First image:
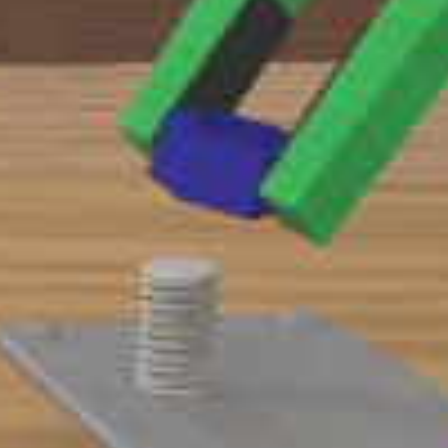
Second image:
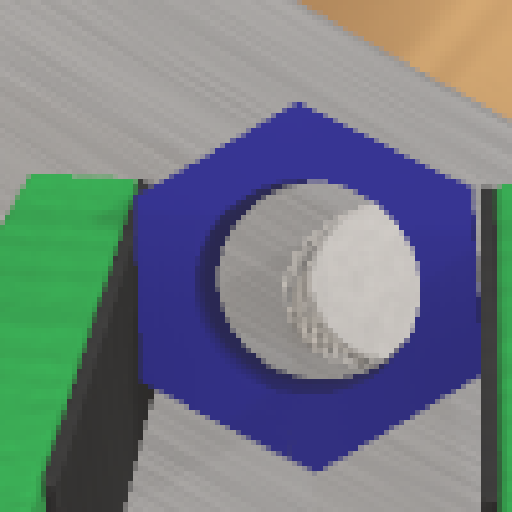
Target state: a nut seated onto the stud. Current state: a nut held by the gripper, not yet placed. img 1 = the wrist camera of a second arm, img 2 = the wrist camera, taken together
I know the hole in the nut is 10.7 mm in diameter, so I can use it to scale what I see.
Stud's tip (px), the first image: (181, 265)
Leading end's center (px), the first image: (219, 195)
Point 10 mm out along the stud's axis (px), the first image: (185, 188)
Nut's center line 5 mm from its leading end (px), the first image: (230, 157)
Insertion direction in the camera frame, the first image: [-0.02, 0.96, 0.27]
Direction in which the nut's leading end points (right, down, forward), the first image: [-0.22, 0.91, 0.34]
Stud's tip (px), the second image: (392, 282)
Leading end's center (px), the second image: (321, 280)
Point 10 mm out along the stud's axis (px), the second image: (420, 273)
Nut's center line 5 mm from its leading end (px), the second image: (313, 284)
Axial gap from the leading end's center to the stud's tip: 10 mm
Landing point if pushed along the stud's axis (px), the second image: (302, 288)
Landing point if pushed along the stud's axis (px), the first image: (214, 273)

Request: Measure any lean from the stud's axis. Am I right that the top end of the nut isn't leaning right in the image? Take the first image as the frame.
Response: No

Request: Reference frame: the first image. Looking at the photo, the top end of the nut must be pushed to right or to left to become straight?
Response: left

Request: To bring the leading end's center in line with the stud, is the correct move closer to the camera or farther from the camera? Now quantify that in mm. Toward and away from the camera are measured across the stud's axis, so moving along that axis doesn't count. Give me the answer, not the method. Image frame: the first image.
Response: 3 mm farther

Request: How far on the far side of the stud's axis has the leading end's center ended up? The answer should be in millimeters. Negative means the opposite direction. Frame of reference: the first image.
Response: -3

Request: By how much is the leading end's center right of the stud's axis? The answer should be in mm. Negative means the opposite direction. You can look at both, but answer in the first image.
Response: 4

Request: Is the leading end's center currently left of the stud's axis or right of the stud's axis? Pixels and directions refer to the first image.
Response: Right

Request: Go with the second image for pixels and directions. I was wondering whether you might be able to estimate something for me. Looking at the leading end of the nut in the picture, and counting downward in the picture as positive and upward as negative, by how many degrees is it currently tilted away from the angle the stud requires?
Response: -5°

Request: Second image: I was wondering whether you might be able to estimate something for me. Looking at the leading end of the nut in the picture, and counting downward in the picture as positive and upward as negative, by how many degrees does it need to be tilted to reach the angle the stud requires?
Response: +5°
